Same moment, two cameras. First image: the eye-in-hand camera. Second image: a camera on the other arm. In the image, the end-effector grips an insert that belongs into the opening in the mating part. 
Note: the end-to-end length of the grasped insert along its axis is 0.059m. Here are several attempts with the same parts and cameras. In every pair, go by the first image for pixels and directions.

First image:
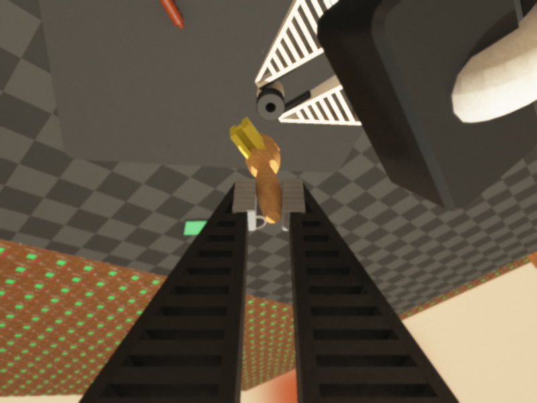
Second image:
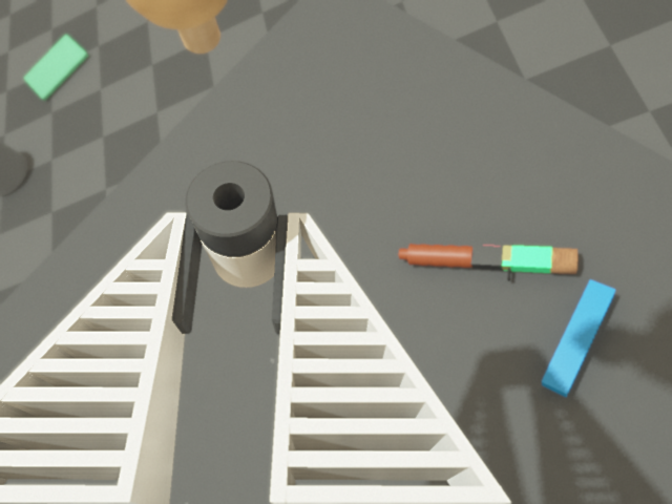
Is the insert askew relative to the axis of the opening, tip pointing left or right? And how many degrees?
6° left
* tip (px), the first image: (259, 137)

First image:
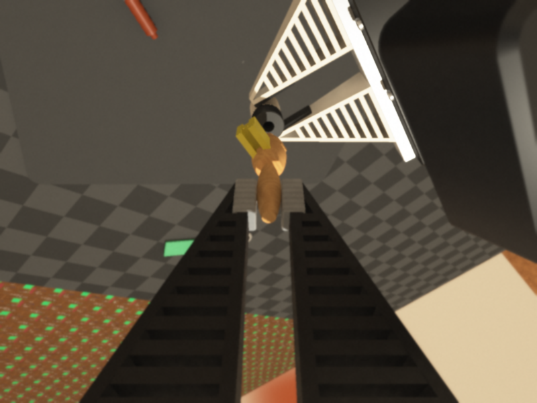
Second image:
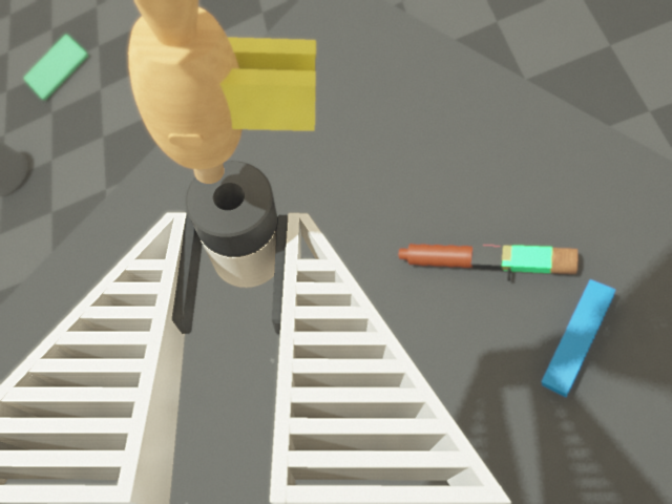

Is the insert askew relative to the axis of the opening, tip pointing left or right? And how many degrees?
5° right
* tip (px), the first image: (268, 137)

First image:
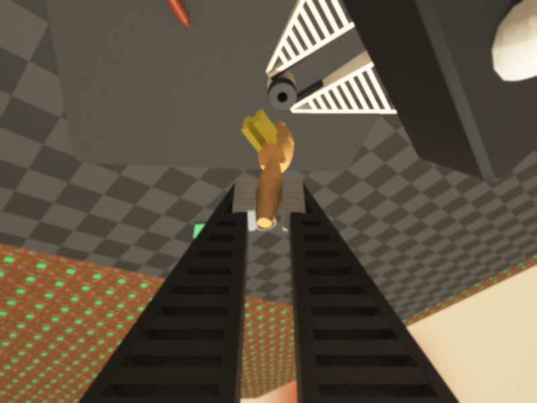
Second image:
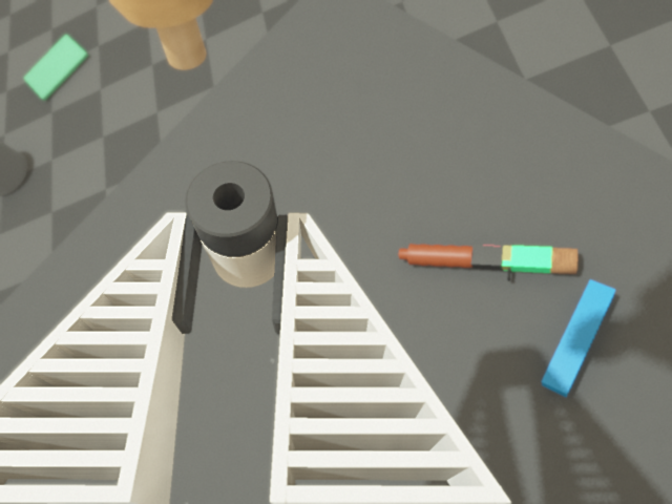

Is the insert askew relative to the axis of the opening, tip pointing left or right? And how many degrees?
7° right
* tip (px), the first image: (279, 124)

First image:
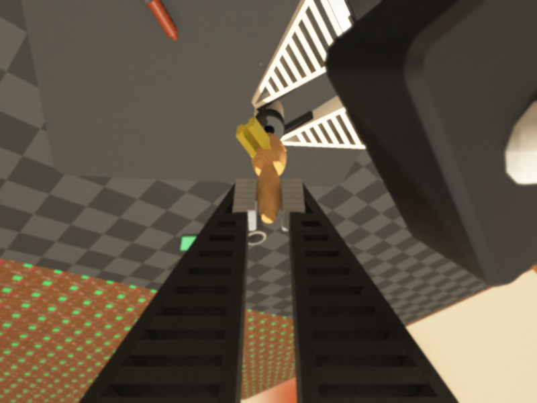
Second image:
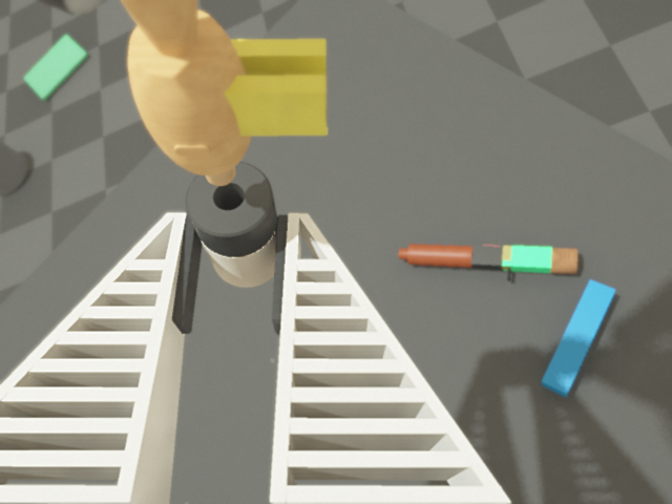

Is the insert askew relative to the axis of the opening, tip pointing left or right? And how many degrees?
0°
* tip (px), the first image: (268, 137)
